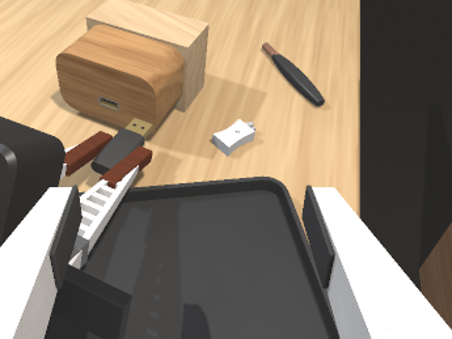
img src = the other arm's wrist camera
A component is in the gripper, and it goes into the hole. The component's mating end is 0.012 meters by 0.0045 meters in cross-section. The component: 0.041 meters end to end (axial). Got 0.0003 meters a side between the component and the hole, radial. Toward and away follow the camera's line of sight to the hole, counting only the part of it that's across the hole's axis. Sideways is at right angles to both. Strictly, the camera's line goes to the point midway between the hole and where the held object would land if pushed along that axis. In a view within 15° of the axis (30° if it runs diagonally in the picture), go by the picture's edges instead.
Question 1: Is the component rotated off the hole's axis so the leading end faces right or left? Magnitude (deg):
right, 2°
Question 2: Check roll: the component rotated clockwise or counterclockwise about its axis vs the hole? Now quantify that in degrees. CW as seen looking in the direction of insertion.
0°
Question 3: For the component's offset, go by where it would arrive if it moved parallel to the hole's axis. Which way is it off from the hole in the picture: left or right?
Right
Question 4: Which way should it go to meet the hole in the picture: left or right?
Left
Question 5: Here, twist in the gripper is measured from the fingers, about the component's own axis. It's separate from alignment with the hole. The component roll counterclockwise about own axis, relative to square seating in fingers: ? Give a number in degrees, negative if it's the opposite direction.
0
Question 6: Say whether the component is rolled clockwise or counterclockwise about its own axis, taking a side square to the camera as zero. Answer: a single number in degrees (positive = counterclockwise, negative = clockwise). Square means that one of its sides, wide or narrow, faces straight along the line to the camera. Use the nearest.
29
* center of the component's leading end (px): [143, 123]
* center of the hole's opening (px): [108, 103]
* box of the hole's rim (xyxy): [99, 97, 117, 110]
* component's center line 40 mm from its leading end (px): [104, 169]
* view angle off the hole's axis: 52°
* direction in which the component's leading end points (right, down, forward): [0.42, -0.52, 0.74]
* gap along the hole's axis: 5.0 mm
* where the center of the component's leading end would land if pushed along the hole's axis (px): [147, 118]
